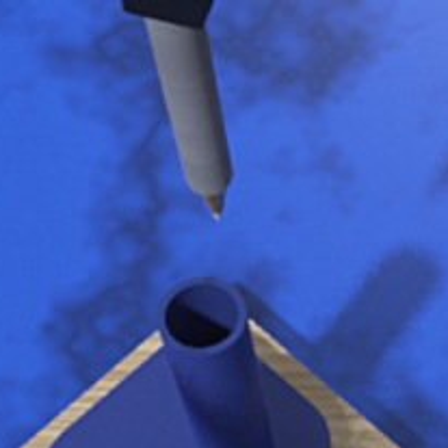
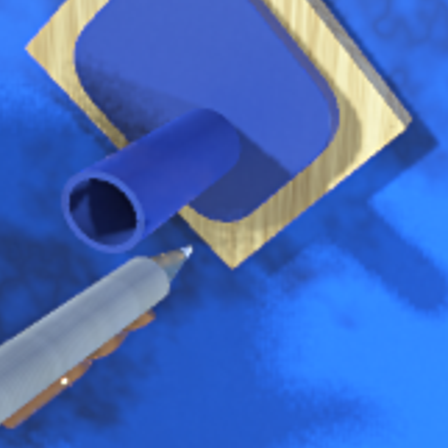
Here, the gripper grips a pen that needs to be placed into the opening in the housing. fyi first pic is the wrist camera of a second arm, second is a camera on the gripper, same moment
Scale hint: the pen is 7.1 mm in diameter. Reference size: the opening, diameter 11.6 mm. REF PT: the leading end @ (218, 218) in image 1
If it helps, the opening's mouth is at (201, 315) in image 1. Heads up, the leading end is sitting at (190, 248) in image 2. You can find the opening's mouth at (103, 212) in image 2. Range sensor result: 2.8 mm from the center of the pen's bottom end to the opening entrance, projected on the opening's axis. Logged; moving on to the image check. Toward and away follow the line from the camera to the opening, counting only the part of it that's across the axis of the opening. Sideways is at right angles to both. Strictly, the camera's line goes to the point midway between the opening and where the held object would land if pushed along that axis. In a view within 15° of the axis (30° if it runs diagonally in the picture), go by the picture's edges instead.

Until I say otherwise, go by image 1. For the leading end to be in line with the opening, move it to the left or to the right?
left
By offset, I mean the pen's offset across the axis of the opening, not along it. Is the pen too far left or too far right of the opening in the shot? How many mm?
Right, 6.2 mm
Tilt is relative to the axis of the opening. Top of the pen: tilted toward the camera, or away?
Toward
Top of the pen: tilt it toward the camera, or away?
Away
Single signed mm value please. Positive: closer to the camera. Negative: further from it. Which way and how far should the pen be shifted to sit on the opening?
14.8
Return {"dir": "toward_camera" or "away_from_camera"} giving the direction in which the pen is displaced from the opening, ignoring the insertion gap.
{"dir": "away_from_camera"}
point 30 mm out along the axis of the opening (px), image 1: (168, 193)
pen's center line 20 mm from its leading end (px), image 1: (203, 146)
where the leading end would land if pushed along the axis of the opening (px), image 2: (196, 242)
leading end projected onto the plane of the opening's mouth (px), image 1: (221, 228)
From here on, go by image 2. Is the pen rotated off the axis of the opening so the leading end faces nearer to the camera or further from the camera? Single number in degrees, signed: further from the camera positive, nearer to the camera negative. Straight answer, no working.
-6
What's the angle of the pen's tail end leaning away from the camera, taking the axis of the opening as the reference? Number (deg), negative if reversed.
6
